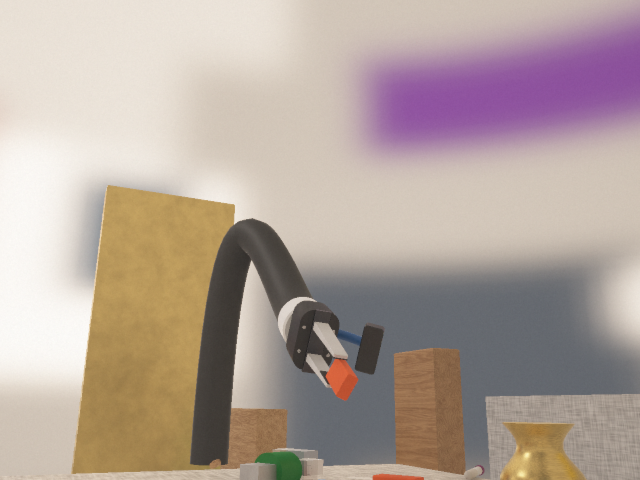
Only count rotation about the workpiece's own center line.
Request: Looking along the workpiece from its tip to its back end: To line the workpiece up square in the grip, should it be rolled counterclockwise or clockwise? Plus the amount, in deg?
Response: 17° counterclockwise
